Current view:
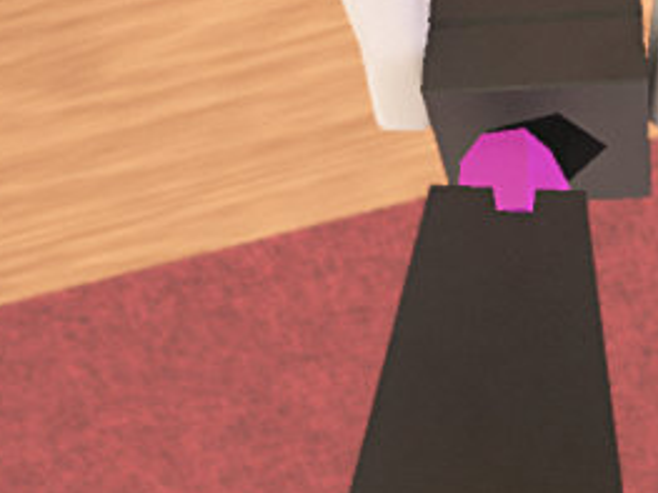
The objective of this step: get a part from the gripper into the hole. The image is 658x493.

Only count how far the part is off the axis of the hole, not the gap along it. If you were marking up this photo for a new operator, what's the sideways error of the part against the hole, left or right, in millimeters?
Left, 4 mm

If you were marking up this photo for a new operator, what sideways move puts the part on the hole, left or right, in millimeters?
Right, 4 mm

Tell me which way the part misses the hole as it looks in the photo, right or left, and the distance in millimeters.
Left, 4 millimeters

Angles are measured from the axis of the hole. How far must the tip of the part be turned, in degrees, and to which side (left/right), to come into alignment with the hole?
2 degrees, left

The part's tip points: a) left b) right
b

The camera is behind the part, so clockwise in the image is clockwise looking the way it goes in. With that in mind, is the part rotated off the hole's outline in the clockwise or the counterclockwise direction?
It's rotated off in the clockwise direction.

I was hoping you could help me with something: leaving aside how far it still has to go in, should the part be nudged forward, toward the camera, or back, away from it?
back
